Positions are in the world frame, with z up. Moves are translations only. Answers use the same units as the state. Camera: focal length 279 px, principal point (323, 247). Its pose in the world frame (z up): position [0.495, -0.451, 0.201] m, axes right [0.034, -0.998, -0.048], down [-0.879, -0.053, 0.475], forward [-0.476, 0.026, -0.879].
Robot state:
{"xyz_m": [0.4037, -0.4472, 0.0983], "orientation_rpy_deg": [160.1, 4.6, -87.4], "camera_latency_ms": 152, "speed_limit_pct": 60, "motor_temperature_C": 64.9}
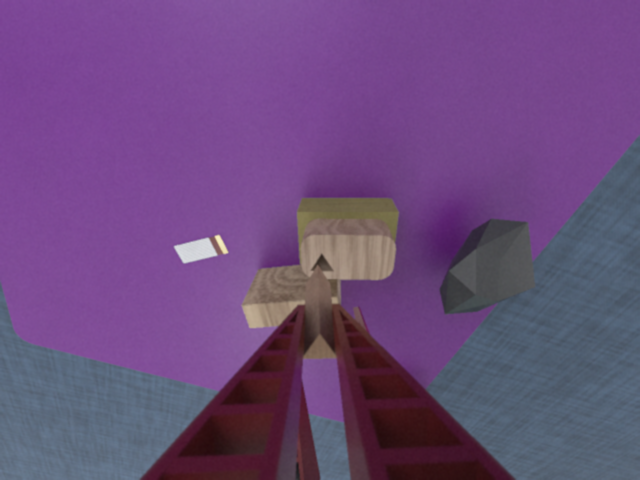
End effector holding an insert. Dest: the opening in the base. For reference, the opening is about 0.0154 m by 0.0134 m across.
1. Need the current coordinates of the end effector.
[0.4037, -0.4472, 0.0983]
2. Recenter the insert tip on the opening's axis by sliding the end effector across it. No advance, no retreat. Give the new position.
[0.4015, -0.4487, 0.0983]
